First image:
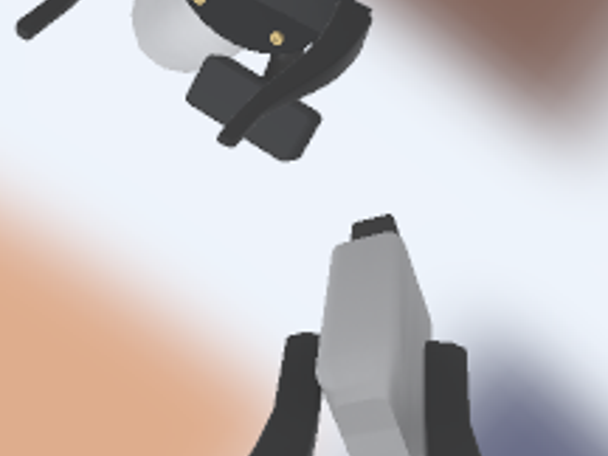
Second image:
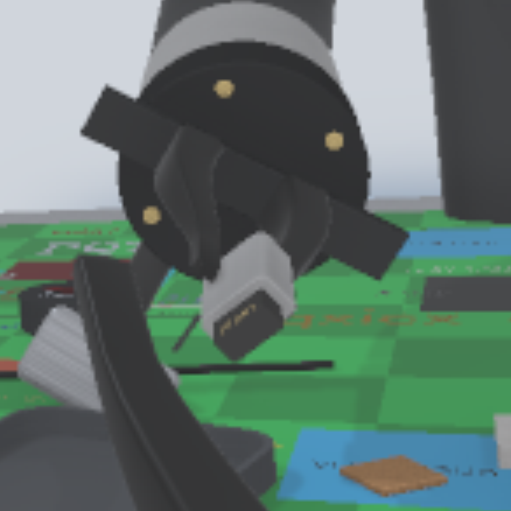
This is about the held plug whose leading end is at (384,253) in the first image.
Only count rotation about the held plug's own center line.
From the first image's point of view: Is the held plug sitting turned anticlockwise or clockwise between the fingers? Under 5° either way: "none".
anticlockwise
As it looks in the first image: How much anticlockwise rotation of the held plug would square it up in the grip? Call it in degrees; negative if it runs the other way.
-20
